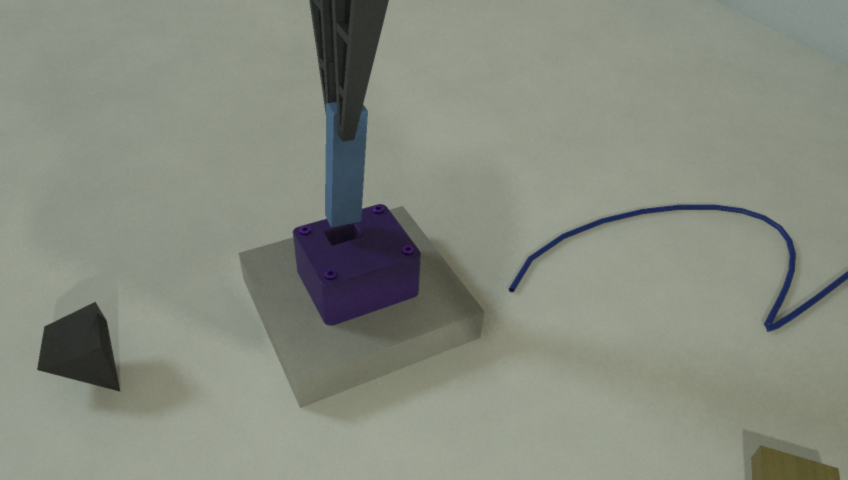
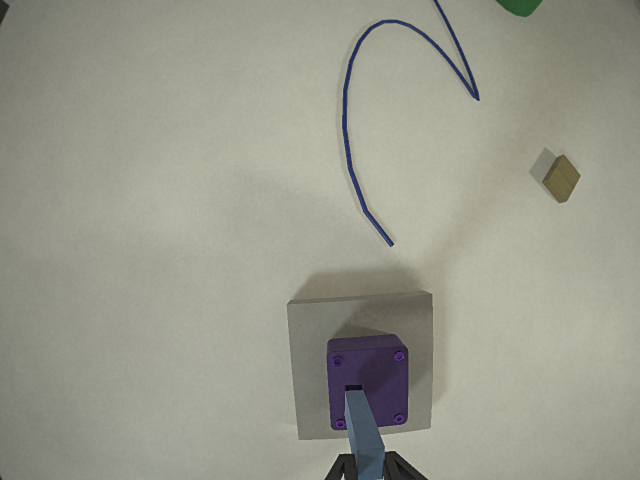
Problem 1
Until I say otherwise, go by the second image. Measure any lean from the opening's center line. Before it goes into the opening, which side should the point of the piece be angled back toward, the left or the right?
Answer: It should be angled back toward the right.

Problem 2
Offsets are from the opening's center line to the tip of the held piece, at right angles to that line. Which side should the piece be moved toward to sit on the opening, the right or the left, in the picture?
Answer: right

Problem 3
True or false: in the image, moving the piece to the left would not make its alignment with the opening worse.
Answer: False

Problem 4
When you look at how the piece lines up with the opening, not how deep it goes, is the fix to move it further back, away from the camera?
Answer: Yes

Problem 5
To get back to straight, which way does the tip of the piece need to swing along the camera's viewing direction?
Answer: Toward the camera

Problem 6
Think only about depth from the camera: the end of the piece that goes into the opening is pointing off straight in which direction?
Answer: Away from the camera
